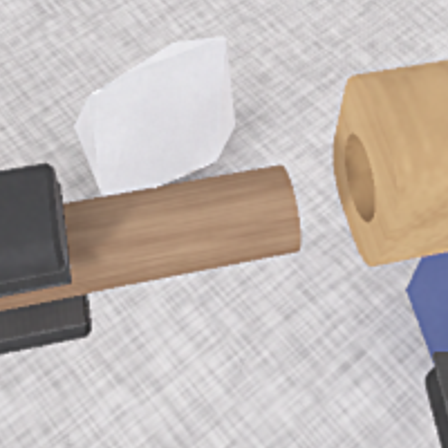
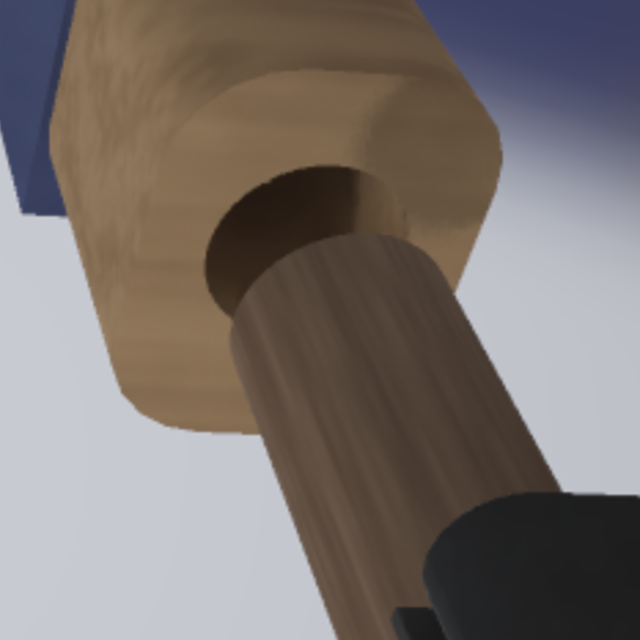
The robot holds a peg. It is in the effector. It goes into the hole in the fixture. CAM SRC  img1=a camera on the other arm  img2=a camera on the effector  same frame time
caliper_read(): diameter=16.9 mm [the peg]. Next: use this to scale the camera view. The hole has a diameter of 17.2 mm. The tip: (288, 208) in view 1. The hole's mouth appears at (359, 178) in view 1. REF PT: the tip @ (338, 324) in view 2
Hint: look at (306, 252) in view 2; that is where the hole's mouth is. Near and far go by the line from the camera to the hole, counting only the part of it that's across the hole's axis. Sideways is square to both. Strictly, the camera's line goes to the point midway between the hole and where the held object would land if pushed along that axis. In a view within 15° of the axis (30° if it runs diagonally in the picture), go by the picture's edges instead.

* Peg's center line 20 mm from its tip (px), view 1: (184, 227)
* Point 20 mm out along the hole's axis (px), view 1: (257, 197)
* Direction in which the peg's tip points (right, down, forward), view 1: [0.97, -0.17, 0.15]
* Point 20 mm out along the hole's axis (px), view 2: (374, 401)
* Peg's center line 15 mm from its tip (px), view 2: (396, 449)
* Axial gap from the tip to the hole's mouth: 14.2 mm
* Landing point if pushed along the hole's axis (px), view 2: (292, 222)
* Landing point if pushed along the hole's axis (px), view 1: (360, 194)
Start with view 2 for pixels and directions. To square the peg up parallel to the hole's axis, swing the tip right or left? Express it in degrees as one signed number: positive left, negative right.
0
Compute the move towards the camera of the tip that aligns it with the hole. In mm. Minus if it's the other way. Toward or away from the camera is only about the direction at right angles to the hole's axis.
-3.5
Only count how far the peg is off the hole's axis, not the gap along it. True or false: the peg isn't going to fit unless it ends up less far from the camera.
False
